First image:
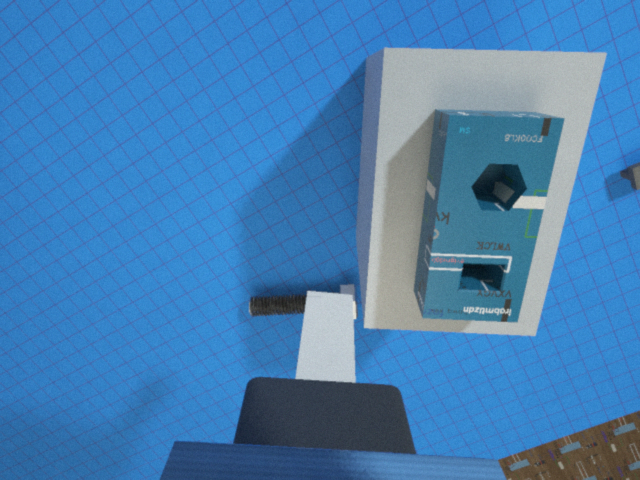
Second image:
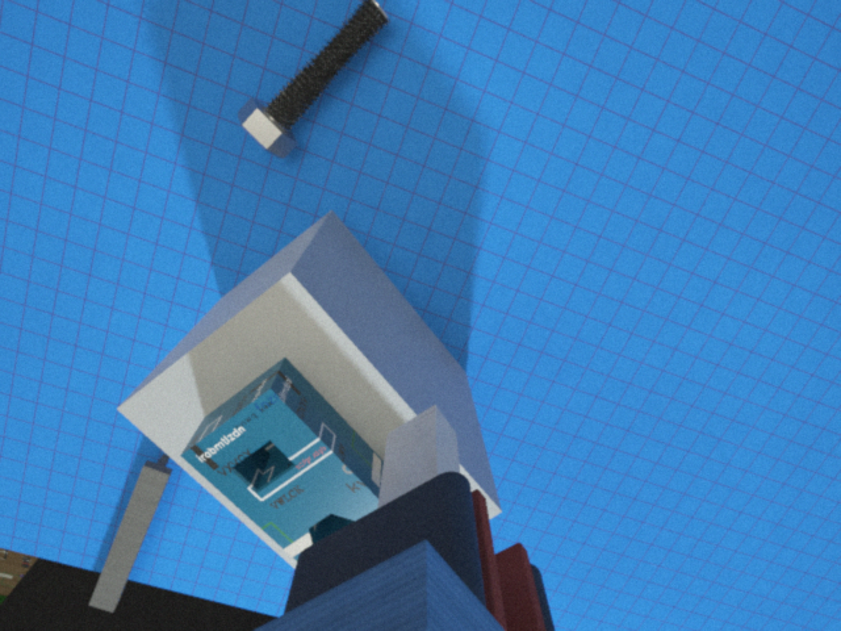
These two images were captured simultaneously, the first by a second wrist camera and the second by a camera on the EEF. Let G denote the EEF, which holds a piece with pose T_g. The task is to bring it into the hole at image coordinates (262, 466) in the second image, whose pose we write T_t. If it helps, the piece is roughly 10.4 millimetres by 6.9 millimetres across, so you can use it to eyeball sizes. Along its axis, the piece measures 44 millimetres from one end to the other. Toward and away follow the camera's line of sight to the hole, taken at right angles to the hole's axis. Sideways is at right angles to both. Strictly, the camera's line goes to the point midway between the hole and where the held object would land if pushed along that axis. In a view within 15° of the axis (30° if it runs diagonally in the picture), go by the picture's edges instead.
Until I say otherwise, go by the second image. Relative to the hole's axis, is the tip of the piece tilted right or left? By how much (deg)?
right, 4°

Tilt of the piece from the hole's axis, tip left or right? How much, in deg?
right, 4°

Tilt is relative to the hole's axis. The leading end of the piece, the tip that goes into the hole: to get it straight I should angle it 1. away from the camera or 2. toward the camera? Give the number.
2

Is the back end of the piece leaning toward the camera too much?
Yes

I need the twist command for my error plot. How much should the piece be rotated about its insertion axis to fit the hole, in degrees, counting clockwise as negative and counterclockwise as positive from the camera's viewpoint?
3°

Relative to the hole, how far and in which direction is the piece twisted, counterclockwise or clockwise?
It's twisted 3° clockwise.

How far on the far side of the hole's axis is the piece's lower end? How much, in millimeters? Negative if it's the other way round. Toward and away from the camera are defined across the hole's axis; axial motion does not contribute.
-31

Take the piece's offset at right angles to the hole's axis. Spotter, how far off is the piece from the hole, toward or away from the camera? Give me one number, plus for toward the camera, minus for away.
+31 mm

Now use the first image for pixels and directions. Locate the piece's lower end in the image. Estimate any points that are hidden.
(328, 303)

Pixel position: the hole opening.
(482, 278)

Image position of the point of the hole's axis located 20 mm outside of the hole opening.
(507, 315)

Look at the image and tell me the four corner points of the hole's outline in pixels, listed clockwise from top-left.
(463, 264), (505, 265), (500, 291), (459, 290)

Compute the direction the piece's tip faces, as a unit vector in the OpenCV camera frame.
[0.05, -0.45, 0.89]

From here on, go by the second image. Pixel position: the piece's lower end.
(421, 431)

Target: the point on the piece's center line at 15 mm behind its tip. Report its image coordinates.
(421, 478)

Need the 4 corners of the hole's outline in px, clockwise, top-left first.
(232, 468), (269, 441), (293, 465), (256, 491)

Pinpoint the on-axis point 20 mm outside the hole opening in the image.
(240, 526)

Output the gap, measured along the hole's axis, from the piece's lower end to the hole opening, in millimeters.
24 mm

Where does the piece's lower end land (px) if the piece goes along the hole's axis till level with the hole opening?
(417, 374)

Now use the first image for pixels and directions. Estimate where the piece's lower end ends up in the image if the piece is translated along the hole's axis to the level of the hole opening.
(331, 261)
